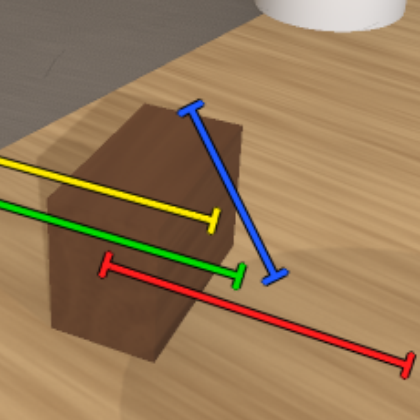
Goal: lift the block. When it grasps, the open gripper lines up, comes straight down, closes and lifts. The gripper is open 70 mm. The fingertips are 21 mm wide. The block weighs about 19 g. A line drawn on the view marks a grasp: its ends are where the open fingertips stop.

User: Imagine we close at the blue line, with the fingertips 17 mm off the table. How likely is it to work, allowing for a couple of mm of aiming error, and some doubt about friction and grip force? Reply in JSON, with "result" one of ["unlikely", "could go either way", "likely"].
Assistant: {"result": "unlikely"}
